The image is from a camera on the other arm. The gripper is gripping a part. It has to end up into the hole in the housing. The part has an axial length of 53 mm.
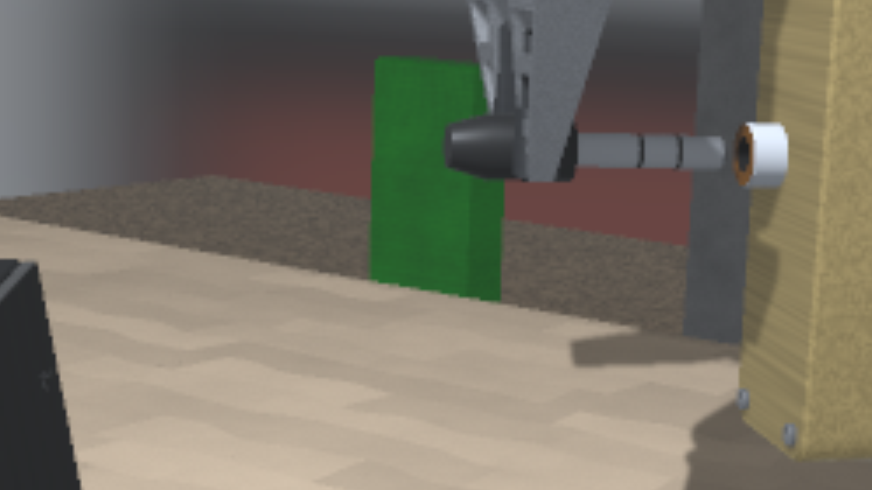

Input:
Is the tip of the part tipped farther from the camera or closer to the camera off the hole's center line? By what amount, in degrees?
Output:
0°
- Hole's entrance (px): [743, 154]
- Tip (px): [723, 153]
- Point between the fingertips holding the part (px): [524, 172]
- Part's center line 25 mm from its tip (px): [596, 149]
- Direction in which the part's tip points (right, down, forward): [0.93, 0.00, 0.36]
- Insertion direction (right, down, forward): [0.93, 0.00, 0.36]
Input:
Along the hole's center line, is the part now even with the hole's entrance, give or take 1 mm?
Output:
No
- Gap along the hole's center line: 0.0041 m
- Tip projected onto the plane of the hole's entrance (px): [743, 153]
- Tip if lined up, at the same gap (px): [723, 154]
